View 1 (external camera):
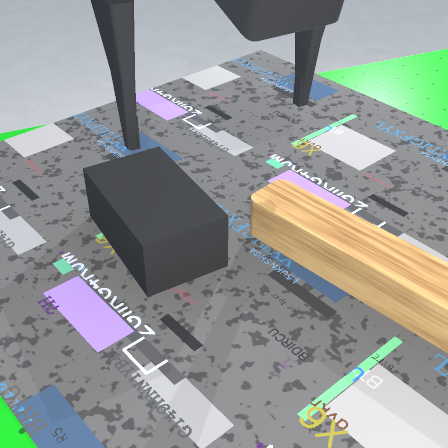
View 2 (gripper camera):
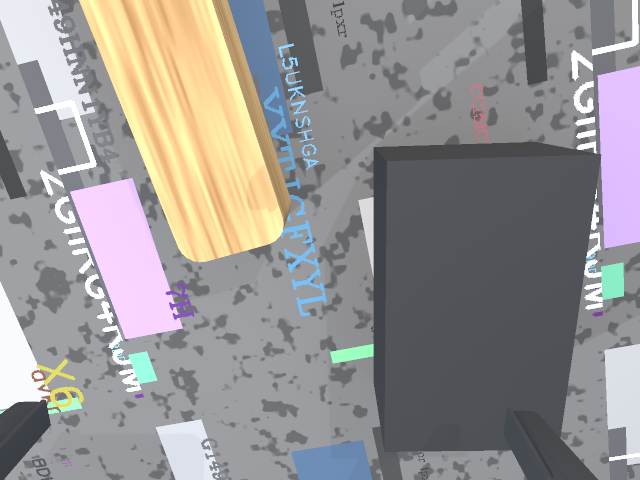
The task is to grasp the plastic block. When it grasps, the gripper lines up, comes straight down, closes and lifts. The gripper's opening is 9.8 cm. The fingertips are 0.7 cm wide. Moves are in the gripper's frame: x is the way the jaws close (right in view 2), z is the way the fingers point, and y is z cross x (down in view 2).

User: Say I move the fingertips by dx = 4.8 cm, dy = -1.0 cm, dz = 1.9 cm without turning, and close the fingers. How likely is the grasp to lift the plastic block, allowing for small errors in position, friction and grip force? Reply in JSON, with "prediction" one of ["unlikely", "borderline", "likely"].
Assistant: {"prediction": "borderline"}

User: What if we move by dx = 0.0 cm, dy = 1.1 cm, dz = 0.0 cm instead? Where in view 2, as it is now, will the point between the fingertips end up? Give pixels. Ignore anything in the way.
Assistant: (275, 458)
